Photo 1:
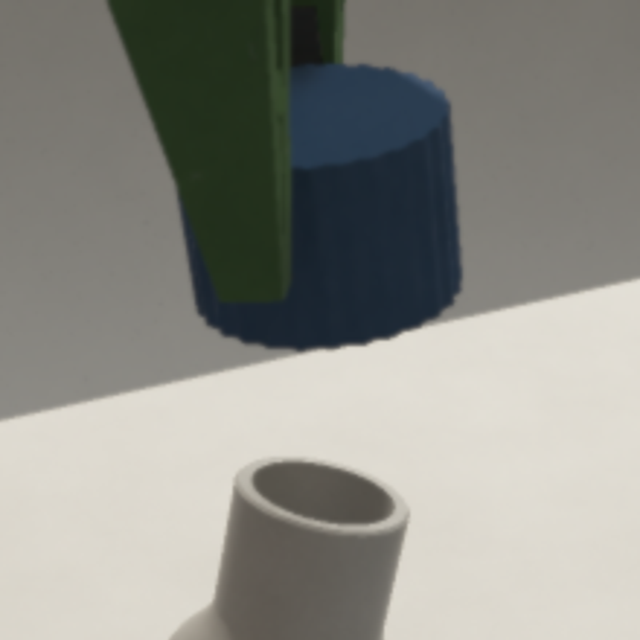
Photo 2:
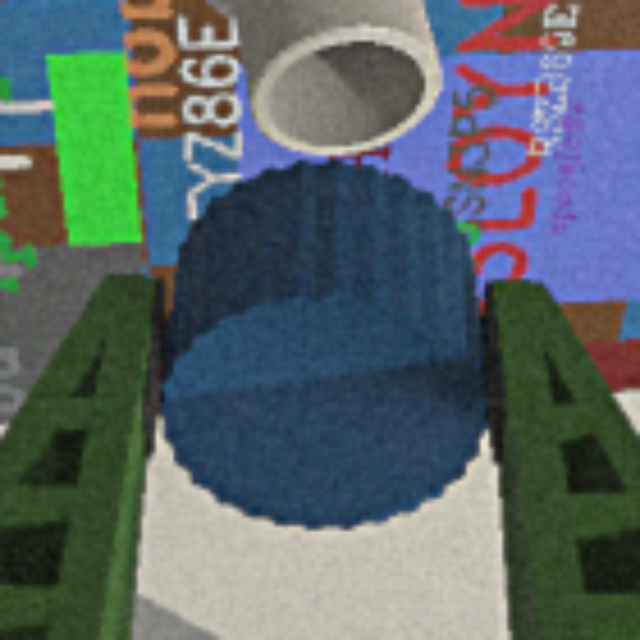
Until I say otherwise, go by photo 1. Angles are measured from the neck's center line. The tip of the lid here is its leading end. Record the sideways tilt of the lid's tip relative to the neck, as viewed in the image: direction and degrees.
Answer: Right, 16°
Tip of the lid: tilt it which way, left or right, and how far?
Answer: 16° to the left
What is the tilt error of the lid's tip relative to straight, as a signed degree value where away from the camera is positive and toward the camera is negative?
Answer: +9°
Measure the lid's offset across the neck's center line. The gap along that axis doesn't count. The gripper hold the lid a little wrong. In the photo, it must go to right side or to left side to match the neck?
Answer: Right side
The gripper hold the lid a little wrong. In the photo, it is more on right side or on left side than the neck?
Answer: Left side
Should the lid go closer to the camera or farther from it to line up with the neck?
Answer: Farther
